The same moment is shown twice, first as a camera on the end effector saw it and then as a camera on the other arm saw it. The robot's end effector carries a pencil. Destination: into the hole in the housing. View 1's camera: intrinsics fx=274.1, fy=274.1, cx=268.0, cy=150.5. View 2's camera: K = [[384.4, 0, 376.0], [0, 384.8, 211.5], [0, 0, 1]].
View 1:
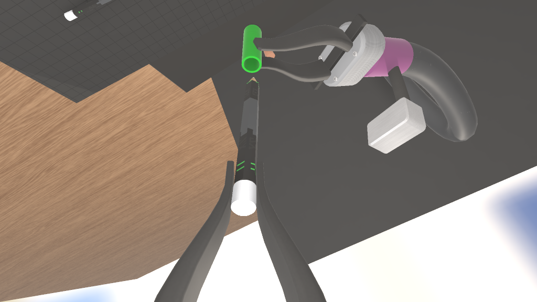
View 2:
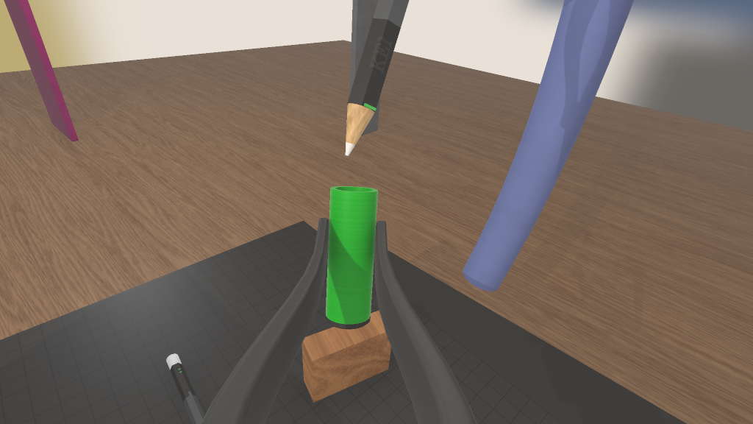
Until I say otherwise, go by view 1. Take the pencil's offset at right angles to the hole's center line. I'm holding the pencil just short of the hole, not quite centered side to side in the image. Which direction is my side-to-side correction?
Leftward.
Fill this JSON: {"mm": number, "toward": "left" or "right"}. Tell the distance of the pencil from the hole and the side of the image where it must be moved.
{"mm": 1.8, "toward": "left"}
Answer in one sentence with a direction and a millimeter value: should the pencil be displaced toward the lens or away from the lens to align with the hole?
It should be displaced 3.8 mm toward the lens.
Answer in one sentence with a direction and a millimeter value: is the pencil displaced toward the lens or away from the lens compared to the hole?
It is displaced 3.8 mm away from the lens.
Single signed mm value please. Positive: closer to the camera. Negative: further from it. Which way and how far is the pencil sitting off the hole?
-3.8
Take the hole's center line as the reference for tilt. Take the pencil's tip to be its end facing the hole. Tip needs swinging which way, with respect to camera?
Toward the camera.
